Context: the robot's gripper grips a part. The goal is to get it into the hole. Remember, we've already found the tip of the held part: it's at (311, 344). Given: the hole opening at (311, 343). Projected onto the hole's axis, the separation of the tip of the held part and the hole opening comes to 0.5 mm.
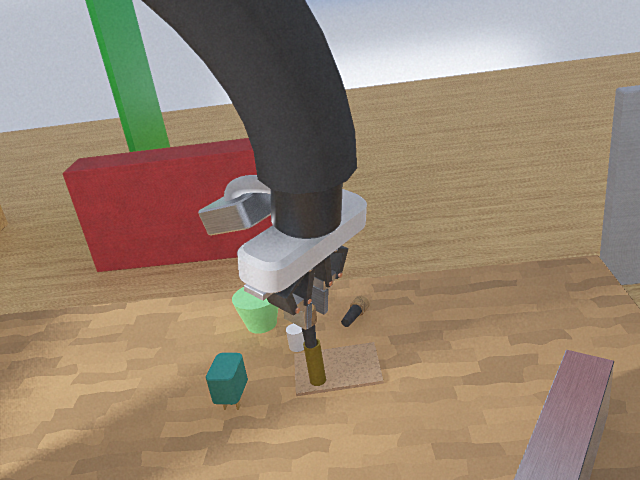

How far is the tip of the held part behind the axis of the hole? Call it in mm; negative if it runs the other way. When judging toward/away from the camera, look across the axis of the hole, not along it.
-2.5
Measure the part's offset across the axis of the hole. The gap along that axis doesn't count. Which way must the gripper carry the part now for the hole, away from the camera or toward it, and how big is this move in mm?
Away from the camera, 2.5 mm.
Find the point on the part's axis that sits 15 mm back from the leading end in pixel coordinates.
(309, 331)
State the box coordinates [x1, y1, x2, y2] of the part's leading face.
[305, 340, 316, 348]
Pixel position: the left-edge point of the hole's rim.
(304, 344)
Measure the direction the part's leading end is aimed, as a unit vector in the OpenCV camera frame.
[0.11, 0.85, 0.52]
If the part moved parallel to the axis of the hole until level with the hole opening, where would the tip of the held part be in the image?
(311, 345)
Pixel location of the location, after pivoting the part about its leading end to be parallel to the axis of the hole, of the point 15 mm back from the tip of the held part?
(308, 331)
